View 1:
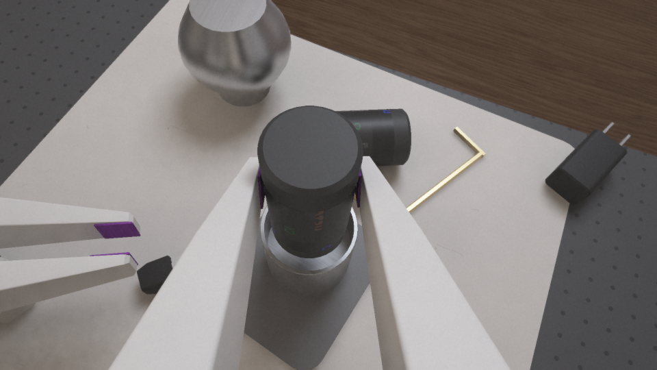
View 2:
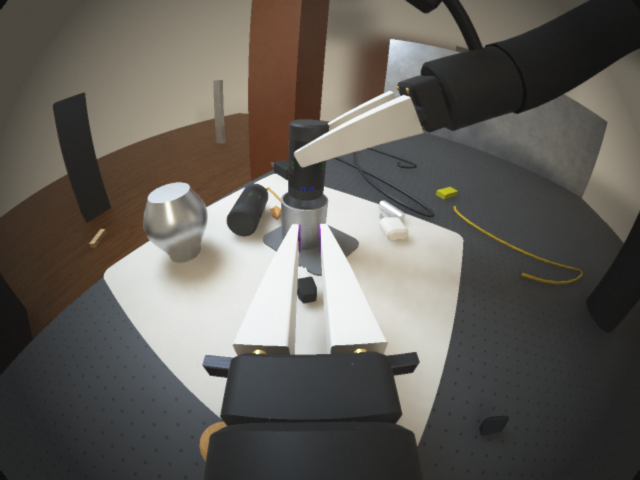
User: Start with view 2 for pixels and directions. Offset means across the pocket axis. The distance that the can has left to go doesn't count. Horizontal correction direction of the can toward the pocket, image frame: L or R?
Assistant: L
